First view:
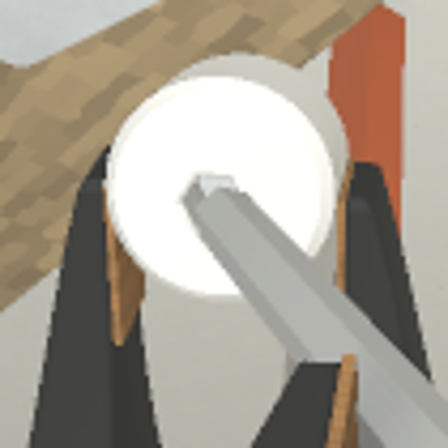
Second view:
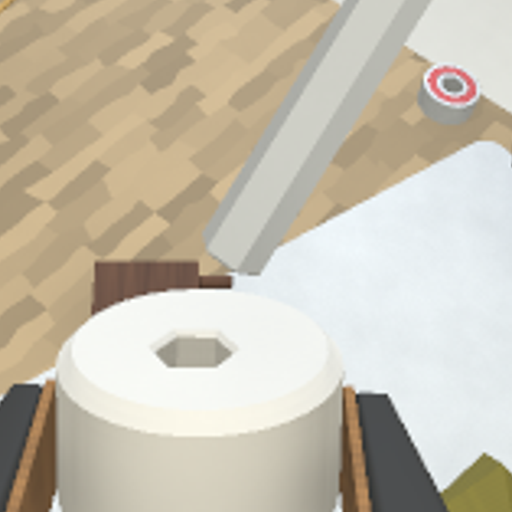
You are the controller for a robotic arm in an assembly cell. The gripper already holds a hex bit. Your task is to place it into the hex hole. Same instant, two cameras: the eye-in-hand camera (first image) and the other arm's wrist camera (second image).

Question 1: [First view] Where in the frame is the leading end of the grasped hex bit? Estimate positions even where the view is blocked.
(221, 213)
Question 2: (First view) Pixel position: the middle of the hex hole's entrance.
(211, 205)
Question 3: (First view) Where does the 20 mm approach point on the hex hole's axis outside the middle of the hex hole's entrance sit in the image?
(168, 263)
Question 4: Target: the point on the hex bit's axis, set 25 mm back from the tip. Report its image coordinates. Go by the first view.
(289, 292)
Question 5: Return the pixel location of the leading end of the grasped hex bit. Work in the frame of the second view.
(228, 257)
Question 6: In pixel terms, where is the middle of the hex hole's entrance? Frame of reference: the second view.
(193, 347)
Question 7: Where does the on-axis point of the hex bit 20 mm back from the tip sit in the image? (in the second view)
(324, 101)
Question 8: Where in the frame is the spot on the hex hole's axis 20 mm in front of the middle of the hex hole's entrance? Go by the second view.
(195, 166)
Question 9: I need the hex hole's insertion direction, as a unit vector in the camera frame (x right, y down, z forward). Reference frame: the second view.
[-0.02, 0.99, 0.15]
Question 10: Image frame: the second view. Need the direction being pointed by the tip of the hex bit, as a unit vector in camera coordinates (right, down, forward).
[-0.51, 0.85, 0.13]
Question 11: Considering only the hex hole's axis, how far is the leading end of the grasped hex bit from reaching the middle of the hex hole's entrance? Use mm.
9 mm
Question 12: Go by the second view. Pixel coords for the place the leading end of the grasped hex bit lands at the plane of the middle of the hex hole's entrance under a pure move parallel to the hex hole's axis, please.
(227, 338)
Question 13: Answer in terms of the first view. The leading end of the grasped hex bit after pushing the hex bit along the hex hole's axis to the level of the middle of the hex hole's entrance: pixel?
(238, 189)
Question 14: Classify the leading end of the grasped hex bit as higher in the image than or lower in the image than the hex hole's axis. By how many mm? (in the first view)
2 mm higher
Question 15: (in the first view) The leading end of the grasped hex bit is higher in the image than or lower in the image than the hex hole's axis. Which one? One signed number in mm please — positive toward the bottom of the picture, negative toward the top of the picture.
-2
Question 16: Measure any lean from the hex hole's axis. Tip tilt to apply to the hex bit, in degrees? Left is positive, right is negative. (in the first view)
-30°
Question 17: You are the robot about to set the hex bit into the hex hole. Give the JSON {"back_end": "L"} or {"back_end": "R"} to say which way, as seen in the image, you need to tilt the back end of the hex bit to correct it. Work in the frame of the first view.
{"back_end": "L"}
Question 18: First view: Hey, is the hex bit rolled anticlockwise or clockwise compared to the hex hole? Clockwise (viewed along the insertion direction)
Clockwise
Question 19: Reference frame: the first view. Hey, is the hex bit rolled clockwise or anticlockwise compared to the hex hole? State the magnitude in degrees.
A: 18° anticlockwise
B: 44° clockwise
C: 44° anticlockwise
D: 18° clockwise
D
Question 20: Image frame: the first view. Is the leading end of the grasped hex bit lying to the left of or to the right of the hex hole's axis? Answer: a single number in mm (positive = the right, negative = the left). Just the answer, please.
4
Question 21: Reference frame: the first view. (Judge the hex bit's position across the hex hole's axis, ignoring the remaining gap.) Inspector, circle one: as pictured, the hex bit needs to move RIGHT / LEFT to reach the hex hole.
Left
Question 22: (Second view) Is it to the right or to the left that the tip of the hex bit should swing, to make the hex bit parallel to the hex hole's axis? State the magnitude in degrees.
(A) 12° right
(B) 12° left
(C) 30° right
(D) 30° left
C
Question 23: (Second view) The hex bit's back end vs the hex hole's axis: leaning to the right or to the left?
Right
